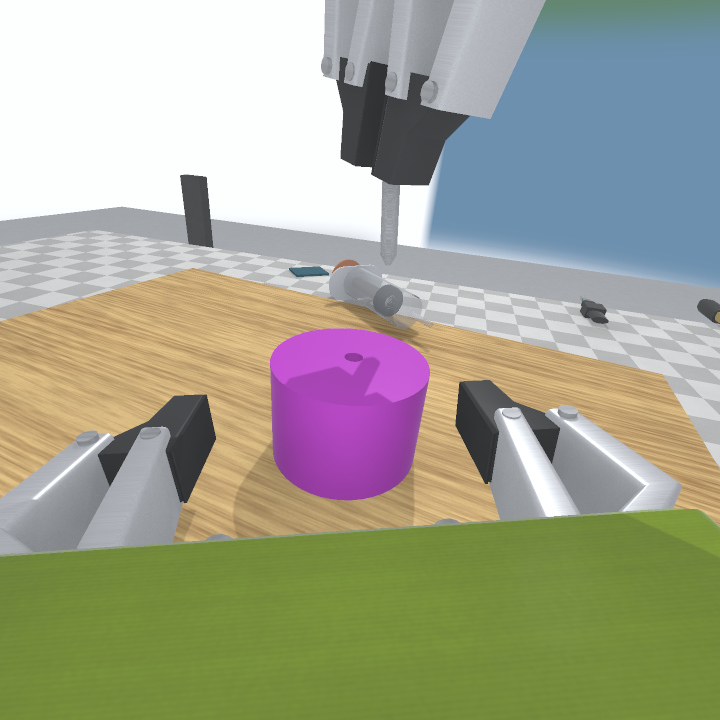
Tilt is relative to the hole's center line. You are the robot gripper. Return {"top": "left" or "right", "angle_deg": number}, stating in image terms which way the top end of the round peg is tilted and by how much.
{"top": "left", "angle_deg": 5}

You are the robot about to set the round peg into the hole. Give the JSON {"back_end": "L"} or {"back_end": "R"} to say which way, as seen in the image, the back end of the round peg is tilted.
{"back_end": "L"}

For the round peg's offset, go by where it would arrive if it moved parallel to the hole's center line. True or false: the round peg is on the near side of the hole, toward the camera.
False

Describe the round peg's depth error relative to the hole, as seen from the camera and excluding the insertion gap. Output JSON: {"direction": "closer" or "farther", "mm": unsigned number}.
{"direction": "farther", "mm": 21.2}

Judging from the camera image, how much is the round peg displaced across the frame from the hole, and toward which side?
9.1 mm toward the right
